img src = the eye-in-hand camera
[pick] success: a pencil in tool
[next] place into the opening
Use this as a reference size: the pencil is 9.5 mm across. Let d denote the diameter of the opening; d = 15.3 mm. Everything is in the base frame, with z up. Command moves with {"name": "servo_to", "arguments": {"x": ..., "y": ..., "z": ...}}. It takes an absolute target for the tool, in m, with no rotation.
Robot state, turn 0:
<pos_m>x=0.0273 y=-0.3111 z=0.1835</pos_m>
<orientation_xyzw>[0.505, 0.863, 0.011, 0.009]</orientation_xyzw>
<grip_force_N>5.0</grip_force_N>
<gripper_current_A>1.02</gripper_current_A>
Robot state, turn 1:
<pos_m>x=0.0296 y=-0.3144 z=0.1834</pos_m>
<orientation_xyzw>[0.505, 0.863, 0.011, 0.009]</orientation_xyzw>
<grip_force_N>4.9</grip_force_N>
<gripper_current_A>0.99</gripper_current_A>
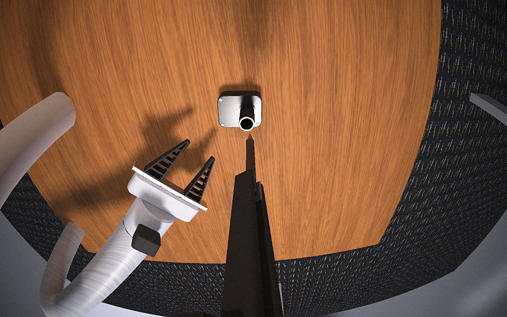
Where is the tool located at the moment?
x=0.0296 y=-0.3144 z=0.1834
